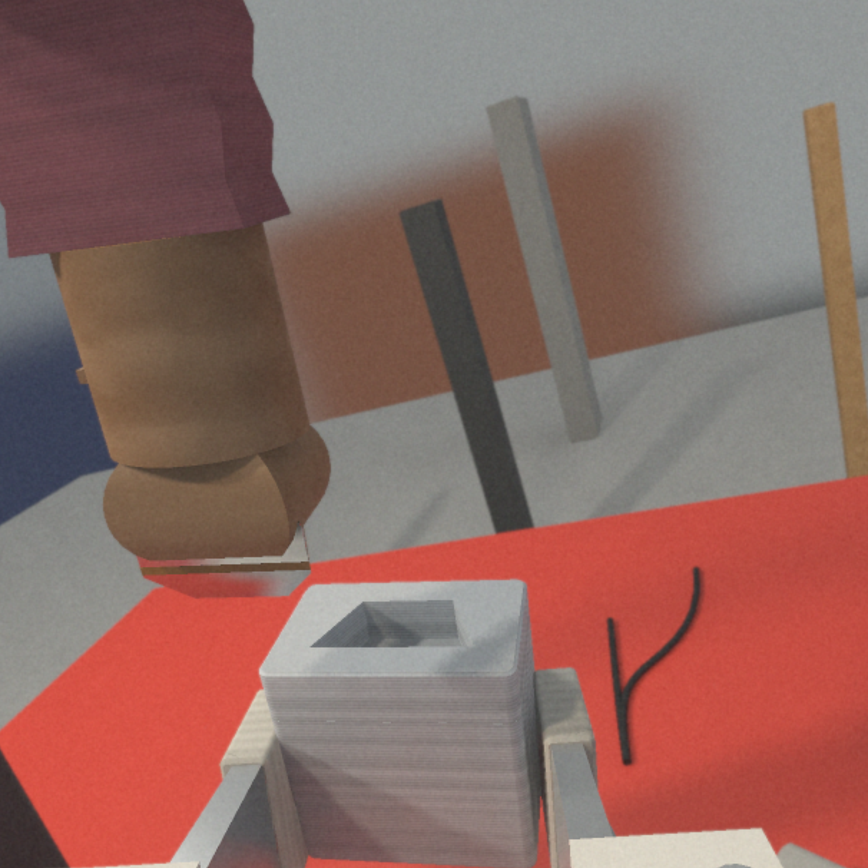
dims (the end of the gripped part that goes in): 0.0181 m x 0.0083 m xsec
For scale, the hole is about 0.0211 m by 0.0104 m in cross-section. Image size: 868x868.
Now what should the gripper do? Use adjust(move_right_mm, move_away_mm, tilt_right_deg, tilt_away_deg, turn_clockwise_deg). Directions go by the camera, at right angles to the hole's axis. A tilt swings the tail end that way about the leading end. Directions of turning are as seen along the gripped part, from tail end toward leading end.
adjust(15.8, 9.4, 0, 0, 0)
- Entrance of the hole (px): [399, 622]
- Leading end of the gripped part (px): [249, 584]
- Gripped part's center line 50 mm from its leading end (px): [106, 49]
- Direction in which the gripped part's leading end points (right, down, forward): [0.13, 0.90, 0.41]
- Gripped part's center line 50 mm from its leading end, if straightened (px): [108, 49]
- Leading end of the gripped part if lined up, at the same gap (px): [380, 517]
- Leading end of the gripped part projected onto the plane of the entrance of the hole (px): [279, 698]
